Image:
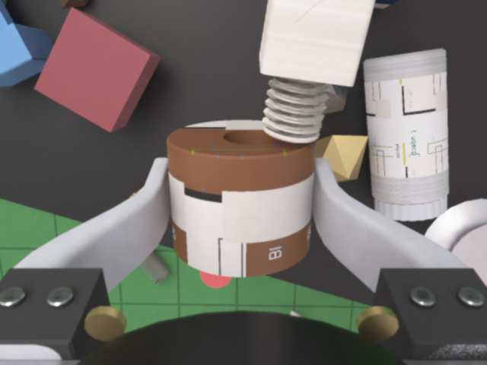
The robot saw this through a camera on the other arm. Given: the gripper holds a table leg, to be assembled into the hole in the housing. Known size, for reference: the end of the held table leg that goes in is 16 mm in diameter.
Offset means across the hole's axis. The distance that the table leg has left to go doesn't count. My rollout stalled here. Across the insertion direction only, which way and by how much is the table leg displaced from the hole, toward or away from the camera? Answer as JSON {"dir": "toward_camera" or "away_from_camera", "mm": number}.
{"dir": "toward_camera", "mm": 6.2}
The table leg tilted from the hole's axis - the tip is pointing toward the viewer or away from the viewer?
Away
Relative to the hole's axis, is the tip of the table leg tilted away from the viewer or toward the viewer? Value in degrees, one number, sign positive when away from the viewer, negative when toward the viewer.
8
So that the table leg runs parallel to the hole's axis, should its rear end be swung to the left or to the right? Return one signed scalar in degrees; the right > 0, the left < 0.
-8
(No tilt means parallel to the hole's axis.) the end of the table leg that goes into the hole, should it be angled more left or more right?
right
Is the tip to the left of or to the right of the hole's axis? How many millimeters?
Right, 10.1 mm
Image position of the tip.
(289, 131)
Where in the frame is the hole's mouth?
(253, 136)
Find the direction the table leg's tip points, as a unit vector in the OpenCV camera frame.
[-0.13, 0.87, 0.48]
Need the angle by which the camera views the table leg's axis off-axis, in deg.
70°
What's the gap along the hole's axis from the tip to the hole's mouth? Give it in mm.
3.1 mm
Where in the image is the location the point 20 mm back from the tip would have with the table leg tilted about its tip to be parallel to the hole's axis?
(293, 53)
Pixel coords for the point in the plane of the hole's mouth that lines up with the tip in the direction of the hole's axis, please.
(289, 143)
